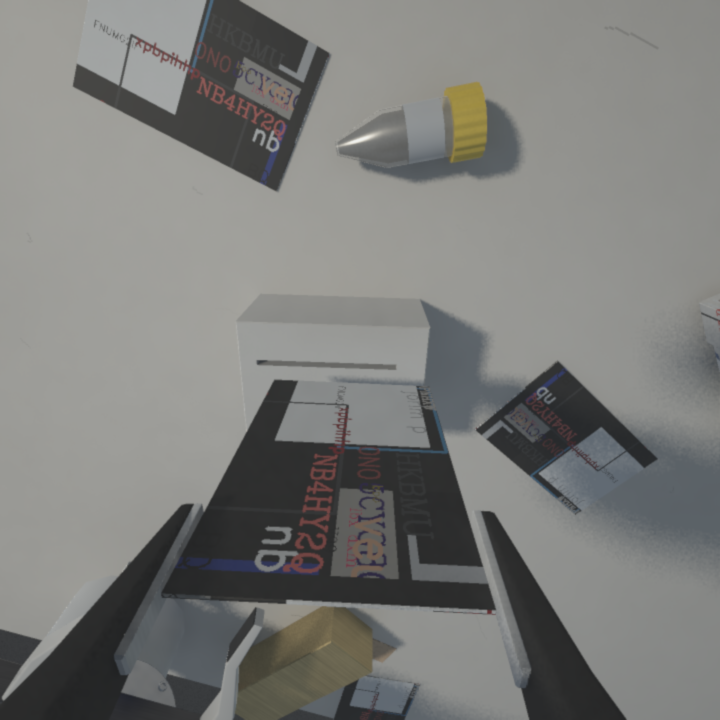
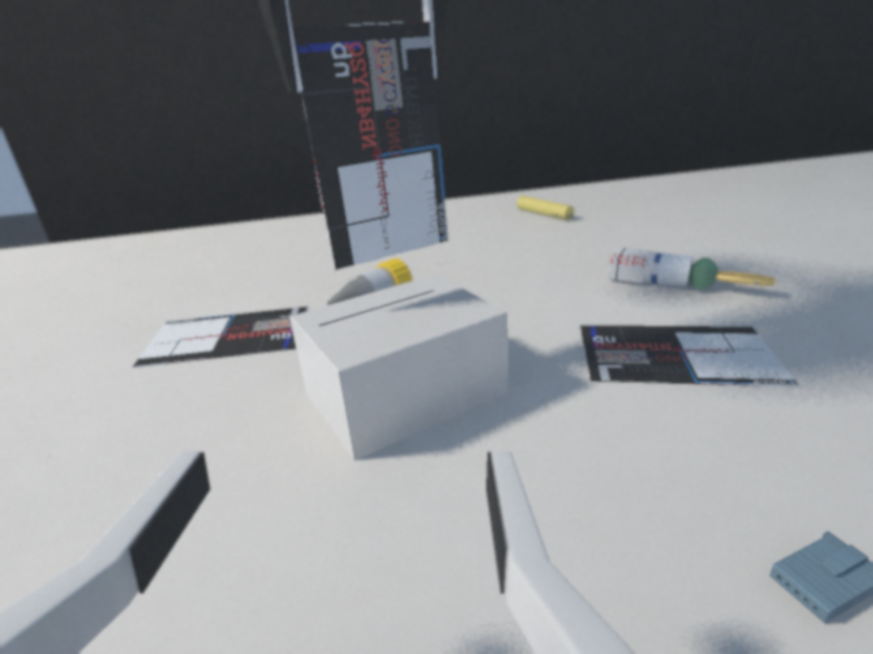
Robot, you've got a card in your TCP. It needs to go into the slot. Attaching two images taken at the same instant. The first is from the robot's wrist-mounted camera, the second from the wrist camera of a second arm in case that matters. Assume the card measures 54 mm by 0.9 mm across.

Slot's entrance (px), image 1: [326, 364]
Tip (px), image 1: [351, 383]
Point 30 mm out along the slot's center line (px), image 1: [317, 402]
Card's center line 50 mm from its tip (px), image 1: [342, 470]
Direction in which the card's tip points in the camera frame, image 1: [0.03, -0.36, 0.93]
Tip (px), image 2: [394, 255]
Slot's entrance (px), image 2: [379, 307]
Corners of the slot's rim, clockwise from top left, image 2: [318, 324], [433, 289], [435, 291], [320, 326]
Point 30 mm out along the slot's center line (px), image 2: [371, 240]
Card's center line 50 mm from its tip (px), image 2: [377, 130]
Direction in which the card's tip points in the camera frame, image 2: [0.09, 0.90, 0.42]
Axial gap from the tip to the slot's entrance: 20.5 mm
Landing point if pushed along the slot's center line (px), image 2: [399, 298]
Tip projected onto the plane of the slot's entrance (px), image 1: [353, 360]
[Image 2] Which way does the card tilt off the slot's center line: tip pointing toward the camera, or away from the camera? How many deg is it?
Toward, 2°
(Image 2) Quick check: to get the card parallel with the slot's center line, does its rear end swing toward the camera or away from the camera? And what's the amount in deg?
Toward, 2°
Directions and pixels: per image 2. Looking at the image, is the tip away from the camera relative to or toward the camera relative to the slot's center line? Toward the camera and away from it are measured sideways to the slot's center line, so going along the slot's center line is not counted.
Away
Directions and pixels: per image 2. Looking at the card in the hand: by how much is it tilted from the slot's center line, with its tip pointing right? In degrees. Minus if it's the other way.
1
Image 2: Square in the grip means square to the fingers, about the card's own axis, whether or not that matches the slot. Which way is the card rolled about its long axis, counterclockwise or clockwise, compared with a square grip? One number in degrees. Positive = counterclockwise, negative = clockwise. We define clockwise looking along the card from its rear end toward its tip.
-2
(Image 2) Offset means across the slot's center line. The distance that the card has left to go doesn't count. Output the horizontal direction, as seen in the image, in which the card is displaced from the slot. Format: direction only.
right
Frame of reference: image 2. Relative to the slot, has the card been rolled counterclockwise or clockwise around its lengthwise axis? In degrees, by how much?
Clockwise, 1°
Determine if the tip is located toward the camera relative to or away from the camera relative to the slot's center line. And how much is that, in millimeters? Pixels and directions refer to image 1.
Toward, 4.0 mm
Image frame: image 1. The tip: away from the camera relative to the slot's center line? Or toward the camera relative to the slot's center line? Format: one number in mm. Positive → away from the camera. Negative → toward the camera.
-4.0
